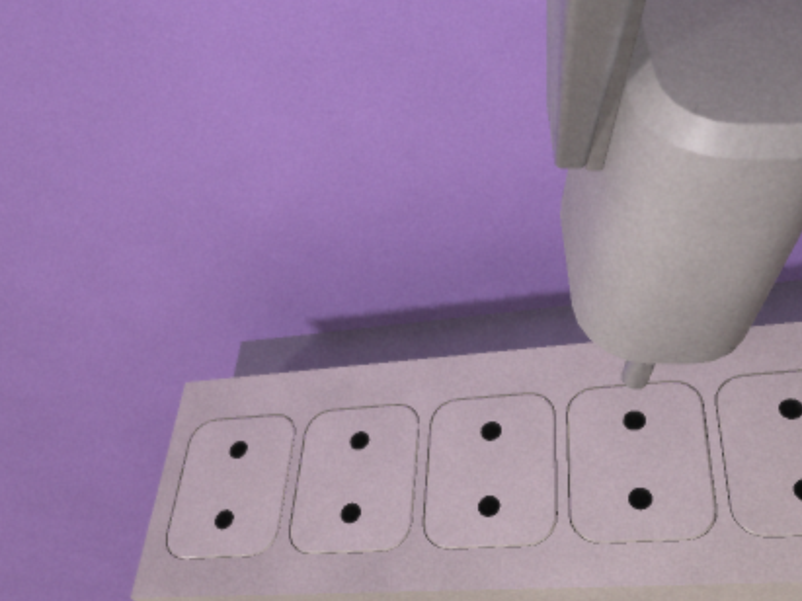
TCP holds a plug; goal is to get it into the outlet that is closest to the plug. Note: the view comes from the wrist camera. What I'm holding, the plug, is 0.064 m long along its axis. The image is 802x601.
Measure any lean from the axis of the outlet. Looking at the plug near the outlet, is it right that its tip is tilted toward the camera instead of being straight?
No
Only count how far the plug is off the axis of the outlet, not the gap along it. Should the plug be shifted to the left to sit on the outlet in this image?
Yes
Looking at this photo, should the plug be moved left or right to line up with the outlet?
It should be moved left.
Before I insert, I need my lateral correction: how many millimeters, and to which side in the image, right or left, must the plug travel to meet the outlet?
3.4 mm, left
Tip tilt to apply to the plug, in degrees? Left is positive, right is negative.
-17.5°
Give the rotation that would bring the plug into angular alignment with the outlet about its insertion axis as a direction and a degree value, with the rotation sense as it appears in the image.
clockwise 4.7 deg
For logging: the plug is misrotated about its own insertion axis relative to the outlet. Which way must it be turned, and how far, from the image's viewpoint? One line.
clockwise 4.7 degrees
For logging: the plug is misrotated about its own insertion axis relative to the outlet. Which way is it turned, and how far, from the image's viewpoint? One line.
counterclockwise 4.7 degrees
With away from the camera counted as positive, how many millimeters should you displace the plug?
6.8 mm
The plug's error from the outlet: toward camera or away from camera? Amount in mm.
Toward camera, 6.8 mm.
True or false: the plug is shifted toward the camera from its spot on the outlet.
True
